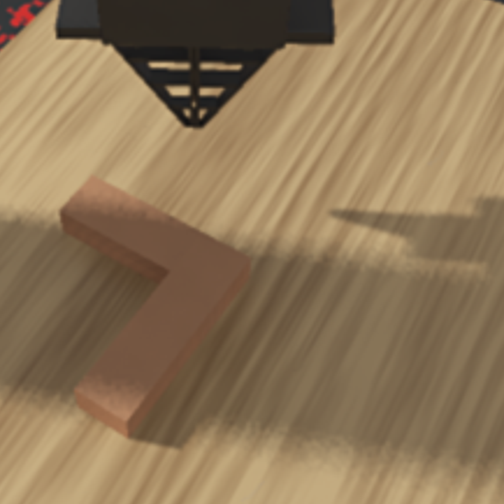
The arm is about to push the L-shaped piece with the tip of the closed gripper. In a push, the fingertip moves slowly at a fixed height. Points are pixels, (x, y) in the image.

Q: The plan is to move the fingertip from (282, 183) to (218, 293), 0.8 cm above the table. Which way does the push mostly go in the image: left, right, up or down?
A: down

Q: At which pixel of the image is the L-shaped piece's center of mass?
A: (152, 289)

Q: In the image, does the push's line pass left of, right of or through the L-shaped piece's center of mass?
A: Right of it

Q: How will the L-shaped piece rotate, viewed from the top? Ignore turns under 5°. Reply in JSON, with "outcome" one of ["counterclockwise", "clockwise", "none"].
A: {"outcome": "clockwise"}
